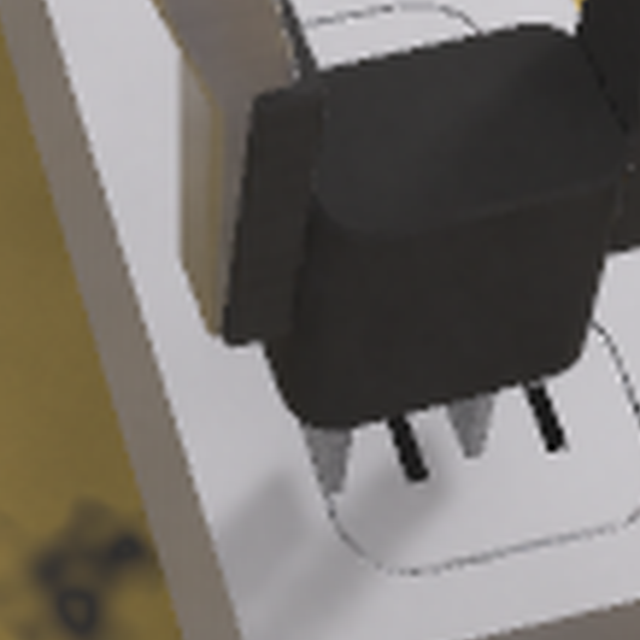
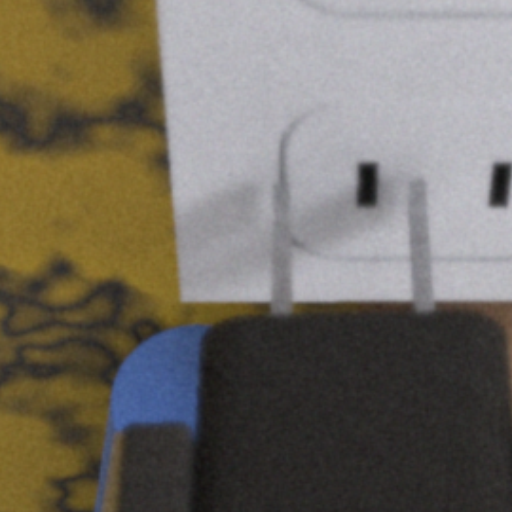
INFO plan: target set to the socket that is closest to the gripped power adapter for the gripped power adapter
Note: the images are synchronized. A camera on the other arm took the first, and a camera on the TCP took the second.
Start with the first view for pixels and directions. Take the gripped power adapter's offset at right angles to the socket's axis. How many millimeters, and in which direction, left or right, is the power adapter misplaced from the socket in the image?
7 mm, left
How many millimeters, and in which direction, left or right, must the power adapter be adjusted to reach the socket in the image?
7 mm, right
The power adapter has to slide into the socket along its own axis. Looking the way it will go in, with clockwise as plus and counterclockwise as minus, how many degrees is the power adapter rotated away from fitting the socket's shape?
-2.1°
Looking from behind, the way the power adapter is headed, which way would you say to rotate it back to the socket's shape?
Clockwise.
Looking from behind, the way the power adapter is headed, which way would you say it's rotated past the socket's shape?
Counterclockwise.
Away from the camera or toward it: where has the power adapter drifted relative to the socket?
Toward it
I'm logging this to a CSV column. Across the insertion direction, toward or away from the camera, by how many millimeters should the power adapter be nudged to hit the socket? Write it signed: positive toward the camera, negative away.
-4
